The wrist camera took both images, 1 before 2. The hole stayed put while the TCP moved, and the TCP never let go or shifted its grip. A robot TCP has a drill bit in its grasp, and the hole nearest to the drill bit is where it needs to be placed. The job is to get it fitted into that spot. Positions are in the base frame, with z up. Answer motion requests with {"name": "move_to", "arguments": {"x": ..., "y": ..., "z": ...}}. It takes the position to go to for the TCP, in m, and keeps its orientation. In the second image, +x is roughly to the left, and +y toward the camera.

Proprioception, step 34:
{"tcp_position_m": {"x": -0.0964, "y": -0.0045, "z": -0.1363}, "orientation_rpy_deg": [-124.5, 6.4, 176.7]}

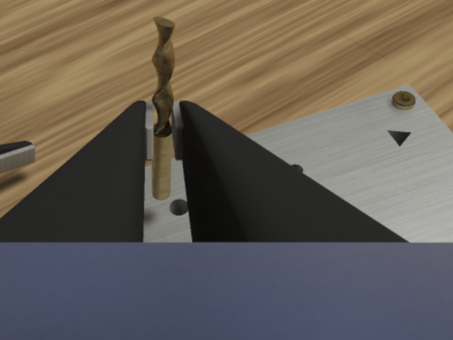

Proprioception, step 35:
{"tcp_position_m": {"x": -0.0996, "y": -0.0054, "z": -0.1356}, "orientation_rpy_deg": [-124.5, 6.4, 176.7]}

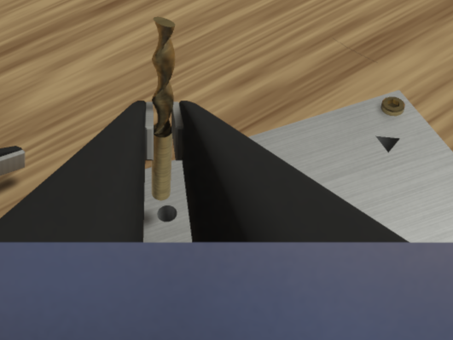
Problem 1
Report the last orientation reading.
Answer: [-124.5, 6.4, 176.7]
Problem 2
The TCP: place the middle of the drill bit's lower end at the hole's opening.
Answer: {"name": "move_to", "arguments": {"x": -0.1003, "y": -0.0061, "z": -0.1451}}
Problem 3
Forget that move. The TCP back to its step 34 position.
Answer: {"name": "move_to", "arguments": {"x": -0.0964, "y": -0.0045, "z": -0.1363}}
